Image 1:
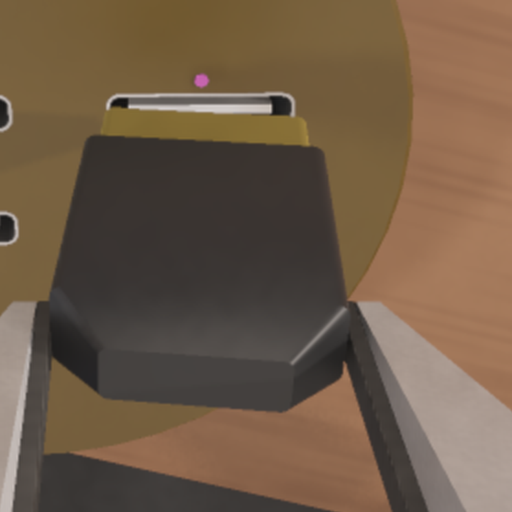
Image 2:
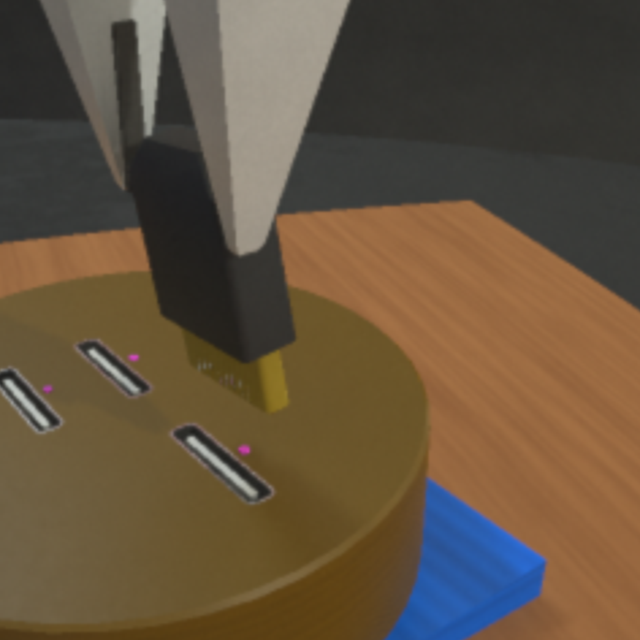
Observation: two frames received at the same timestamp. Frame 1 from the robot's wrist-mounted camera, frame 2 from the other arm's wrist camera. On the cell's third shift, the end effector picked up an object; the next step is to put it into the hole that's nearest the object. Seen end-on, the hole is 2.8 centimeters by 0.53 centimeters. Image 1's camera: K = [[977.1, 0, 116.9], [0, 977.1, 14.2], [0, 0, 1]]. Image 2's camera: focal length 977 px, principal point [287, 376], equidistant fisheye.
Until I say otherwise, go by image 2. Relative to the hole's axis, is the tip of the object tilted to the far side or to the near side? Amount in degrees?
near side, 3°
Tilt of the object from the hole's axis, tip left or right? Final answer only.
right
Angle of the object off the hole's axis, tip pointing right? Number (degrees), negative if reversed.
+7
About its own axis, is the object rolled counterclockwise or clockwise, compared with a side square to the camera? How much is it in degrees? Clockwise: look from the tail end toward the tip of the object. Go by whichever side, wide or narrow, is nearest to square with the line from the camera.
counterclockwise, 27°
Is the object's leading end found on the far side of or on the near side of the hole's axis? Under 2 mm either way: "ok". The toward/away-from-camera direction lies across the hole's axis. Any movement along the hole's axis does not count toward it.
far side
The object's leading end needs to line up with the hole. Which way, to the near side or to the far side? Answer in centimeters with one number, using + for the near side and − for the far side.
+0.3
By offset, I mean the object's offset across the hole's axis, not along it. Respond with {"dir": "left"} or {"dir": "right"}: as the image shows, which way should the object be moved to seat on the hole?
{"dir": "left"}
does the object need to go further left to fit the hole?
yes
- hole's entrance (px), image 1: [200, 111]
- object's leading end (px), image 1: [204, 126]
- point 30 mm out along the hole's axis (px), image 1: [219, 220]
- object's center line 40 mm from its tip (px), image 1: [196, 338]
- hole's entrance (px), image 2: [219, 461]
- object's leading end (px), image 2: [236, 383]
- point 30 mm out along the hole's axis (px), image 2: [208, 317]
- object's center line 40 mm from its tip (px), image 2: [193, 171]
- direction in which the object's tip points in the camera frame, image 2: [0.15, 0.86, 0.49]
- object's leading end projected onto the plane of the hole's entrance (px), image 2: [241, 449]
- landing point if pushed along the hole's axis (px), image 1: [196, 81]
